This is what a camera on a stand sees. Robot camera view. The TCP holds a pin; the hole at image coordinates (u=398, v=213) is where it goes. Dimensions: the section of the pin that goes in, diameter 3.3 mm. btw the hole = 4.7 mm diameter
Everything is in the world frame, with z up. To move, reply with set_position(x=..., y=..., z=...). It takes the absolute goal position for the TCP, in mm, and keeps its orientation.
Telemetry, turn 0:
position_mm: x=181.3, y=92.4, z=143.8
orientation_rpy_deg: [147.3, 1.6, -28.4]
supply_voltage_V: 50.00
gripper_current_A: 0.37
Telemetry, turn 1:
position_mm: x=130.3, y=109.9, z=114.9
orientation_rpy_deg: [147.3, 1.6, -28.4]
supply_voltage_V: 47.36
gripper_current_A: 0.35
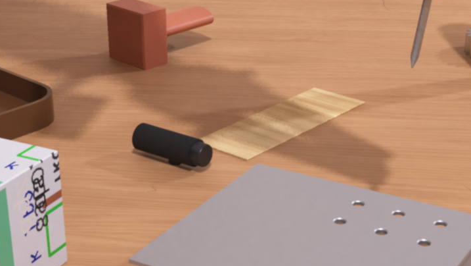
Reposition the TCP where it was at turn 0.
set_position(x=181.3, y=92.4, z=143.8)
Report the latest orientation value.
[147.3, 1.6, -28.4]
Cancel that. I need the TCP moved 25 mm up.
set_position(x=130.3, y=109.9, z=139.9)
